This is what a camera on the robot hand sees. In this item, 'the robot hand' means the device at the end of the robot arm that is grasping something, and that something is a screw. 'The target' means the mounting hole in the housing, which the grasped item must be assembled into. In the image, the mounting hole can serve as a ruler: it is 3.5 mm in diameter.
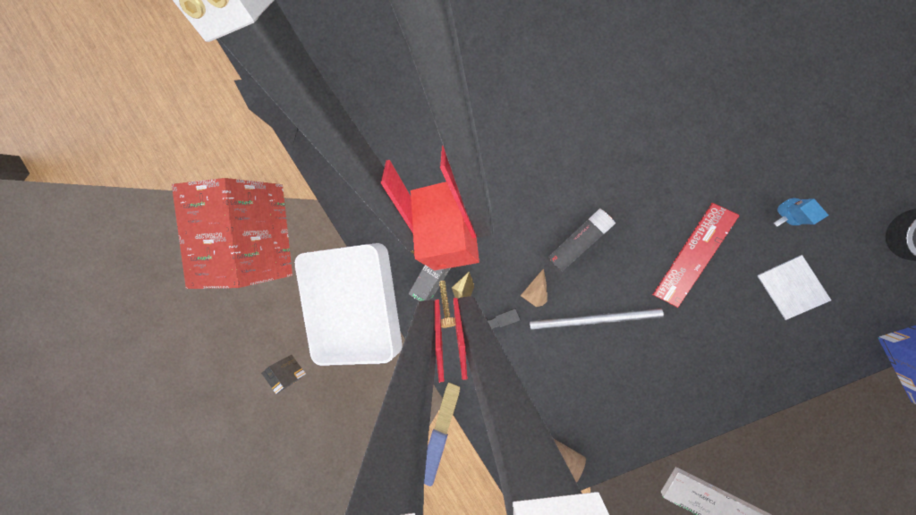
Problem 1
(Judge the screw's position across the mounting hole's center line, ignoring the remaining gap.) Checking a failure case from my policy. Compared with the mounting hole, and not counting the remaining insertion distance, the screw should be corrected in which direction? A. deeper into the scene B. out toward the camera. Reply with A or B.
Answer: B
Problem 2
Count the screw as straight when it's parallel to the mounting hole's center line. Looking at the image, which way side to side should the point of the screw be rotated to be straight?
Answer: Right
